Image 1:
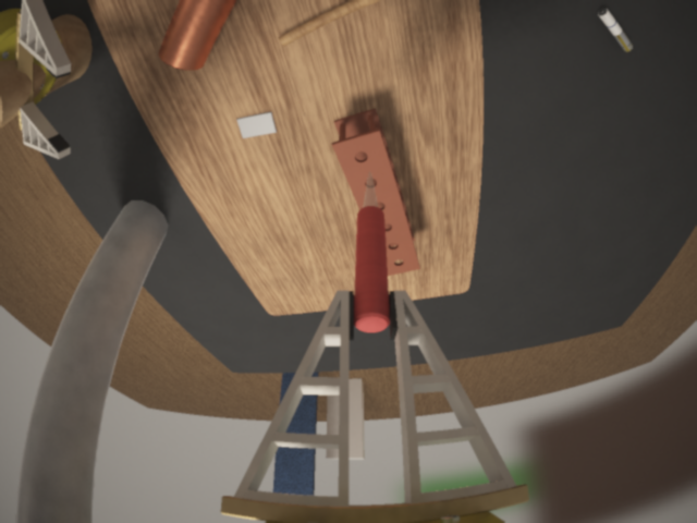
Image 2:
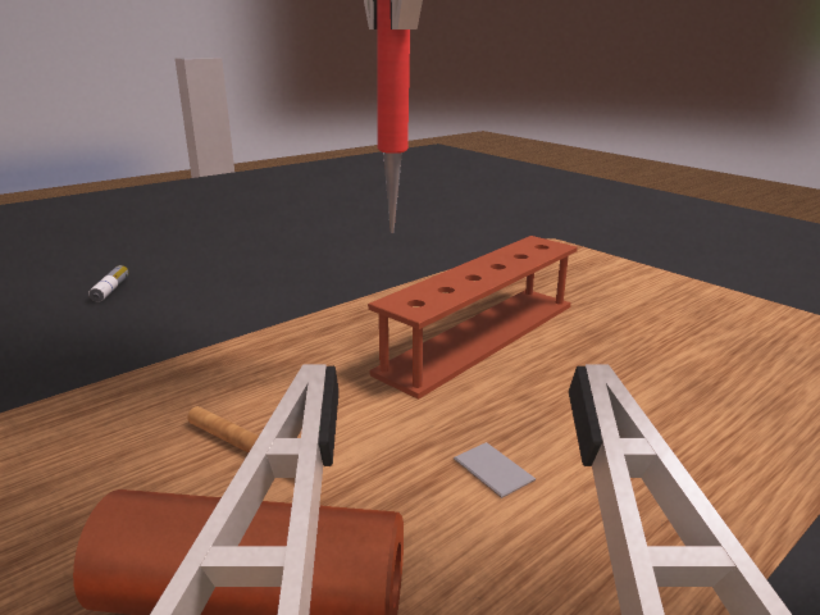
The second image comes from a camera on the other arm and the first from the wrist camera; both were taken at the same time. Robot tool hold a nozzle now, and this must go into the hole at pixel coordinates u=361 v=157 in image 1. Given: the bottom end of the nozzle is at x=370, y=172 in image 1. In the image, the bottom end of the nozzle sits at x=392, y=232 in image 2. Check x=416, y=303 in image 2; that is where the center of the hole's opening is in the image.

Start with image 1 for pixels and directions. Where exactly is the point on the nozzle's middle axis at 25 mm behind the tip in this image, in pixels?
x=370, y=198
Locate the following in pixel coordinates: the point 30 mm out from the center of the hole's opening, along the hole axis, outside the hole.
x=362, y=180
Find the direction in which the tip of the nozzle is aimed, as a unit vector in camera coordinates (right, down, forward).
[0.04, -0.75, 0.66]
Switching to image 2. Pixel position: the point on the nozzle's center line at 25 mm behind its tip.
x=392, y=181
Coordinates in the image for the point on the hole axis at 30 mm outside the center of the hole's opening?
x=416, y=247
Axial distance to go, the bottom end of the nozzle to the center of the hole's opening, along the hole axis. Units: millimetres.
38.2 mm
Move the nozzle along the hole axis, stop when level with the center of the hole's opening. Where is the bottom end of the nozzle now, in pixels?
x=392, y=305
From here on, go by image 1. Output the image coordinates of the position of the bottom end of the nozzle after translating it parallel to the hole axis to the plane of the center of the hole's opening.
x=367, y=143
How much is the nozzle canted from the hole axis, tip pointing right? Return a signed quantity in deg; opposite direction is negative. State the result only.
2
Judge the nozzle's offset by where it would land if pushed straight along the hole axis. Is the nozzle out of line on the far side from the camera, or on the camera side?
On the camera side, 10.9 mm.
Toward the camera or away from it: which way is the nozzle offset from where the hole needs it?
Toward
